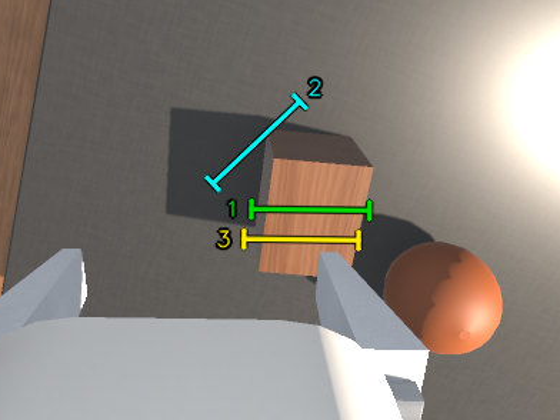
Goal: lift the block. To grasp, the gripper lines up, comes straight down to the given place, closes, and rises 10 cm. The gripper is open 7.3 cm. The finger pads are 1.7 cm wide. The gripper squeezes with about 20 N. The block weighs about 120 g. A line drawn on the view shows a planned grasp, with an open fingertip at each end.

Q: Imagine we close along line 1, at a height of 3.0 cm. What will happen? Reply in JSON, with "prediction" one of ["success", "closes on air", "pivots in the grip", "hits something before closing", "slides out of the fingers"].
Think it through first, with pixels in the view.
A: Open fingertips: (251, 209) and (369, 210)
Way in: clear.
The fingers overlap it by 2.3 cm from their tips.
Width at the pads: 5.5 cm
Once gripped, the pads press on it head-on.
Weight: about 120 g
Center of mass: (306, 201), 0.4 cm horizontally from the middle of where it's gripped
The pads can hold that.
Answer: {"prediction": "success"}
